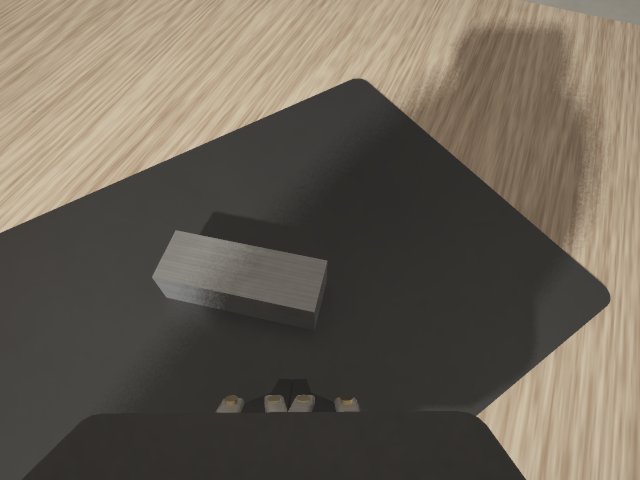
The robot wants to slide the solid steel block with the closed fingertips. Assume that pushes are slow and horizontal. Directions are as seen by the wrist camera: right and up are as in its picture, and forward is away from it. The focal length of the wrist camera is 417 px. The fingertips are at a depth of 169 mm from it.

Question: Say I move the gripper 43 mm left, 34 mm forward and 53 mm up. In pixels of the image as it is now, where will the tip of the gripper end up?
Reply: [208, 255]

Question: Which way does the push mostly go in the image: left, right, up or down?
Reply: up

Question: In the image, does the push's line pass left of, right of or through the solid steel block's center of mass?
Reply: Left of it

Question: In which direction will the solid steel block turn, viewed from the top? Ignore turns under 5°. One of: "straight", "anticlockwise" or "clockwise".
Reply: clockwise
